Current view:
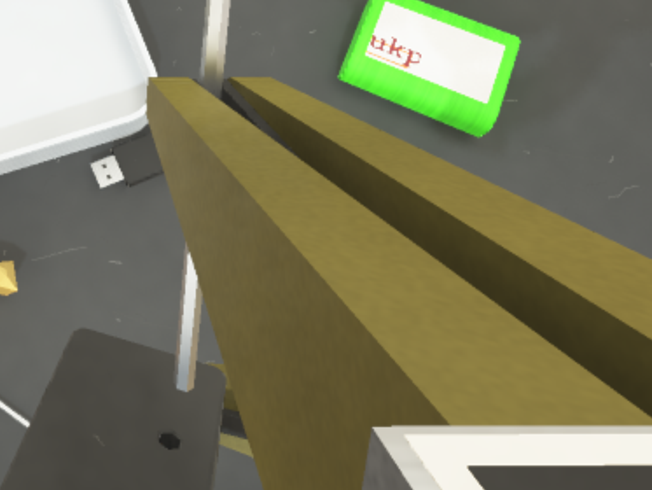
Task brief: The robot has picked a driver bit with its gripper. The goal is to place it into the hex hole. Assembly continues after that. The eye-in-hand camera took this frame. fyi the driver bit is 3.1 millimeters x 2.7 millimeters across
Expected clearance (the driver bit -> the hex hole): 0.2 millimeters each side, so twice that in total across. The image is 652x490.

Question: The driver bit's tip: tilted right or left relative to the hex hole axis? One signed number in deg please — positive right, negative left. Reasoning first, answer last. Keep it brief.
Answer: Tip at (183, 385)
50 mm back along its center line: (210, 82)
If it were straight, that would be at (213, 77)
The difference has a component of 2.5 px left
At about 7.52 px/mm, that's 2.5 / 7.52 = 0.3 mm
Its tail end leans asin(0.3 / 50) = 0° that way
So: 0
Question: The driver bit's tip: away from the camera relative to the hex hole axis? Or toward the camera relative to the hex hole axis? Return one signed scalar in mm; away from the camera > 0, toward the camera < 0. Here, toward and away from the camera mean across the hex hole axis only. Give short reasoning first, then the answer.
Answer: Tip at (183, 385), hex hole at (169, 439)
Gap along the axis ≈ 7.8 mm
Pushed straight in, it lands at (179, 428)
Its miss has a component of 12.5 px away from the camera
Scale that way ≈ 4.82 px/mm
Offset = 12.5 / 4.82 = 2.6 mm
So: 2.6
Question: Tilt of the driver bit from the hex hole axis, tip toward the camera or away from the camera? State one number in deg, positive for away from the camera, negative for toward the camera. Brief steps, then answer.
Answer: Tip at (183, 385)
50 mm back along its center line: (210, 82)
If it were straight, that would be at (213, 77)
The difference has a component of 4.2 px toward the camera
At about 2.24 px/mm, that's 4.2 / 2.24 = 1.9 mm
Its tail end leans asin(1.9 / 50) = 2° that way, so its tip points away from the camera
So: 2
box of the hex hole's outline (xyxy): [159, 431, 180, 447]
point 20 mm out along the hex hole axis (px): (180, 324)
